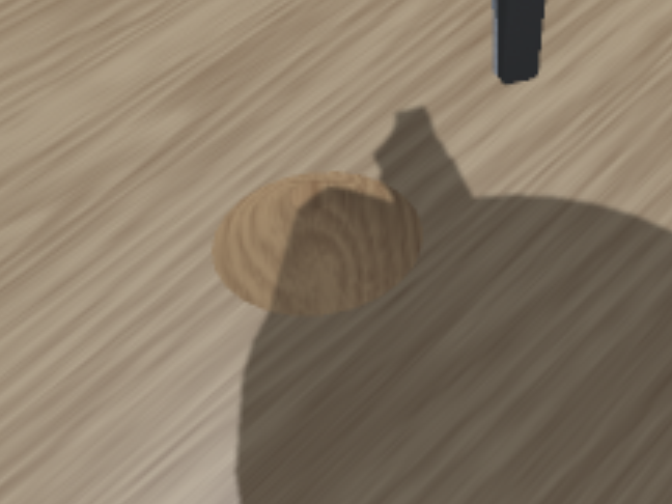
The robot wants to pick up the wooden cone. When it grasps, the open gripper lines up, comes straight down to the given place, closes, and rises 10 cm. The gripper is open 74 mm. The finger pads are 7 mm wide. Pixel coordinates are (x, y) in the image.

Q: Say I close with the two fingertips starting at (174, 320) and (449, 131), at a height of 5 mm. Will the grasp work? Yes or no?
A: No
